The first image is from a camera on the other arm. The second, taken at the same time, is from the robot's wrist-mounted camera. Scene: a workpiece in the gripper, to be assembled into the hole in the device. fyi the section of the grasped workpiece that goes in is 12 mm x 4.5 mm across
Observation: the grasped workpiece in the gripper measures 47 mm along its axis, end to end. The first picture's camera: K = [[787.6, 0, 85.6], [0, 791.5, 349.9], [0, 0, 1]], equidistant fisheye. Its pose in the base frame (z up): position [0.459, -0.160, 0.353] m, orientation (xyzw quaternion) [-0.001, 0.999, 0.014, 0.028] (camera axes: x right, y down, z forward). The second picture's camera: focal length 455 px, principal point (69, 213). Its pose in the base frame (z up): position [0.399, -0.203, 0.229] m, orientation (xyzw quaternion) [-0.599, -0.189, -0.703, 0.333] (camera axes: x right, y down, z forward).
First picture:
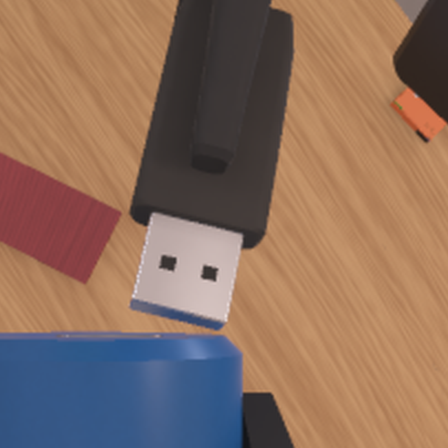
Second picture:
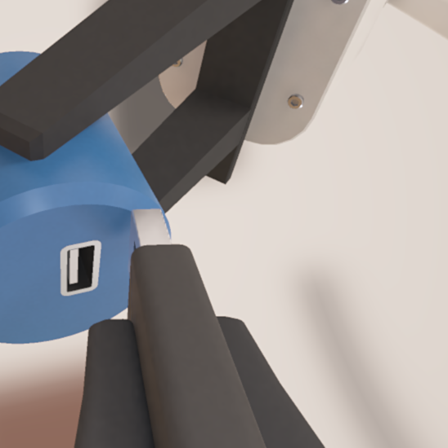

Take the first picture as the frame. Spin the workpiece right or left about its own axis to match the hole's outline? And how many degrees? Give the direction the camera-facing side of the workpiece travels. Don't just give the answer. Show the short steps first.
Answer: Across its leading end, its midline runs from (129, 305) to (223, 327)
Matched to the hole, that would run from (129, 305) to (223, 327)
So it's rolled about 0°
Final answer: 0°

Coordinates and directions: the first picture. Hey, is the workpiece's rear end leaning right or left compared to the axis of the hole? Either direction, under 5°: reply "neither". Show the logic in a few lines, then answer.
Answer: Leading end at (177, 316)
10 mm back along its center line: (192, 242)
If it were straight, that would be at (176, 235)
The difference has a component of 16.9 px right
At about 7.93 px/mm, that's 16.9 / 7.93 = 2.1 mm
Its rear end leans asin(2.1 / 10) = 12° that way, so its leading end points left
Final answer: Right

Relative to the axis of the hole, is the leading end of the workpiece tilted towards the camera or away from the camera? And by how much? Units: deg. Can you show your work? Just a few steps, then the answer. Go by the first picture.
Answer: If it were straight, the workpiece would be seen about 90° from end-on
It's seen about 105° from end-on
Its rear end leans 105 - 90 = 15° away from the camera, so its leading end points towards the camera
Final answer: Towards, 15°

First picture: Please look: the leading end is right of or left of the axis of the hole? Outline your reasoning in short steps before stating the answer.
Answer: Leading end at (177, 316), hole at (109, 336)
Gap along the axis ≈ 2.7 mm
Pushed straight in, it lands at (176, 338)
Its miss has a component of 67.5 px right
Scale that way ≈ 7.71 px/mm
Offset = 67.5 / 7.71 = 8.8 mm
Final answer: Right

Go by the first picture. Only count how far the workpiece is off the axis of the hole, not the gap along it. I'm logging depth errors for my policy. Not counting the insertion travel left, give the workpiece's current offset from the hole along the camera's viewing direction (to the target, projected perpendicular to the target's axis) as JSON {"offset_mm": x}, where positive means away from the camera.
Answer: {"offset_mm": -8.9}

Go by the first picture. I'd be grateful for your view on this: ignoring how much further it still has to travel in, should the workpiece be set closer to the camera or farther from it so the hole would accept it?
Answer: farther
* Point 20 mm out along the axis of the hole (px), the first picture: (109, 188)
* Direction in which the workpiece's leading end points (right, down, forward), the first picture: [-0.23, 0.95, -0.20]
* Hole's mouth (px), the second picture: (80, 269)
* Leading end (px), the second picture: (143, 240)
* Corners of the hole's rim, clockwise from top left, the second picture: (66, 250), (94, 244), (91, 286), (66, 292)
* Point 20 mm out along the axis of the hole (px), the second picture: (118, 379)
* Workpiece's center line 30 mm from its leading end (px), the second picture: (185, 414)
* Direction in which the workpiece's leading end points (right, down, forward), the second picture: [-0.01, -0.55, 0.83]
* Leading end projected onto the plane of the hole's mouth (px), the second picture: (137, 227)
